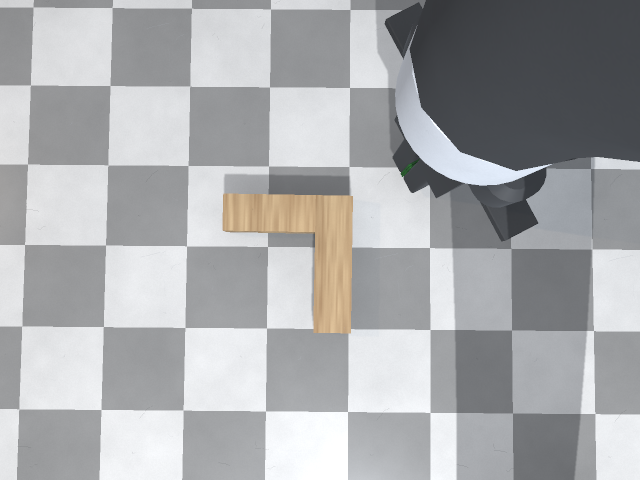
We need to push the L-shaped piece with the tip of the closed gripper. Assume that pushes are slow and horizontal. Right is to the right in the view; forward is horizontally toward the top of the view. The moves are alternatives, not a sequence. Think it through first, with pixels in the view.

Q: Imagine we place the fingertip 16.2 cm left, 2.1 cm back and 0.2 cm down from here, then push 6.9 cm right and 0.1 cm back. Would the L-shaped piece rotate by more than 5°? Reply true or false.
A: Center of mass: [307, 243]
Path: [178, 199] to [278, 201]
Looking along the push, its line passes 2.9 cm left of the center of mass.
Pushing on the left turns it clockwise.
Answer: true

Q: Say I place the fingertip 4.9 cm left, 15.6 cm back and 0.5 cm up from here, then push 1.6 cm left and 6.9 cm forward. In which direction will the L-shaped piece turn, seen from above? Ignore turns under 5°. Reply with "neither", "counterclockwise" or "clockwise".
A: Center of mass: [307, 243]
Path: [344, 400] to [320, 296]
The line of the push goes through the center of mass.
That leaves almost no lever to turn it.
Answer: neither

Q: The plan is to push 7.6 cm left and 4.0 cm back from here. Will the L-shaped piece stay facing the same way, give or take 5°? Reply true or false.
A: Center of mass: [307, 243]
Path: [414, 168] to [303, 226]
Looking along the push, its line passes 1.2 cm right of the center of mass.
Pushing on the right turns it counterclockwise.
Answer: false

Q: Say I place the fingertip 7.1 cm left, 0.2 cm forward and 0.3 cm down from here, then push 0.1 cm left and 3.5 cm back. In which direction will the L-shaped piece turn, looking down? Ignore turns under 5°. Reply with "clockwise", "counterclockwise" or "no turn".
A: Center of mass: [307, 243]
Path: [310, 167] to [309, 216]
Looking along the push, its line passes 0.1 cm left of the center of mass.
That leaves almost no lever to turn it.
Answer: no turn

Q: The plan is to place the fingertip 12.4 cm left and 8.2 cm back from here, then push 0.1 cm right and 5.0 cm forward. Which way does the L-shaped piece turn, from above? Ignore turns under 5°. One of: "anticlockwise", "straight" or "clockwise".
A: Center of mass: [307, 243]
Path: [232, 287] to [234, 214]
Looking along the push, its line passes 5.1 cm left of the center of mass.
Pushing on the left turns it clockwise.
Answer: clockwise

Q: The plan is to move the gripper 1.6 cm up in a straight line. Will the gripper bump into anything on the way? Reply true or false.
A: Path of the gripper's tip: [414, 168] to [418, 164]
Height above the table: 0.8 cm to 2.3 cm
Nothing is in the way.
Answer: false
